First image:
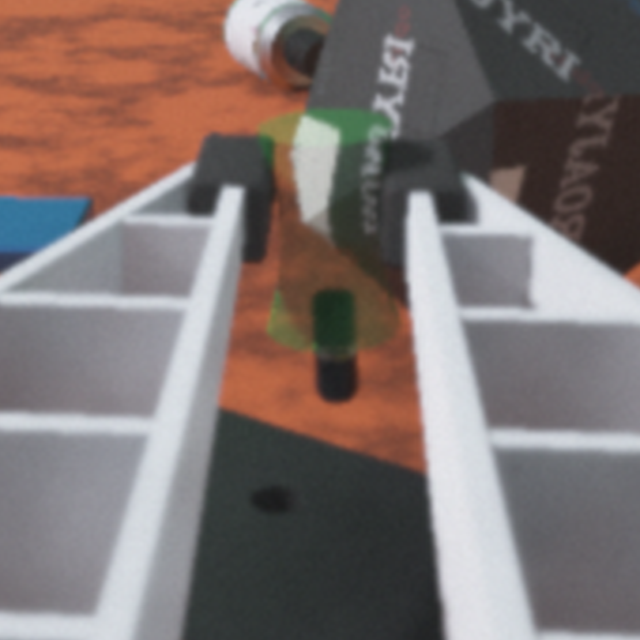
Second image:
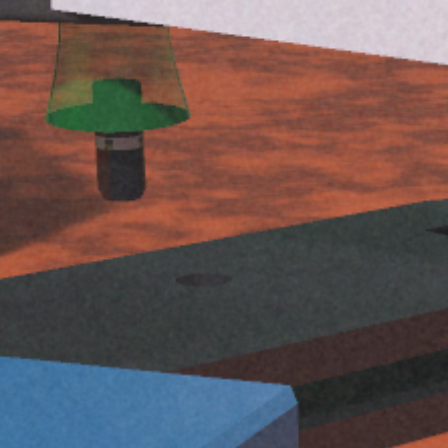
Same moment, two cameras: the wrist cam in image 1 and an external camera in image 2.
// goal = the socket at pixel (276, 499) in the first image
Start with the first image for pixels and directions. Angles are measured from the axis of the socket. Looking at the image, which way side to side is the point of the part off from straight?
Right
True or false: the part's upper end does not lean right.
true
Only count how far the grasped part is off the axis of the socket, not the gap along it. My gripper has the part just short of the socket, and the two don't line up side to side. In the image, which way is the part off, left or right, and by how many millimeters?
Right, 6 mm
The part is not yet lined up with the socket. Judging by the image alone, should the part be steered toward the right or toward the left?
Toward the left
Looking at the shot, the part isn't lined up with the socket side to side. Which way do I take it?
Left
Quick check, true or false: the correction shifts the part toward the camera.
True
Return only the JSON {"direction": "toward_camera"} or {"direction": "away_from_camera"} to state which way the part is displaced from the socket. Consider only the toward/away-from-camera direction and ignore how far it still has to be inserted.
{"direction": "away_from_camera"}
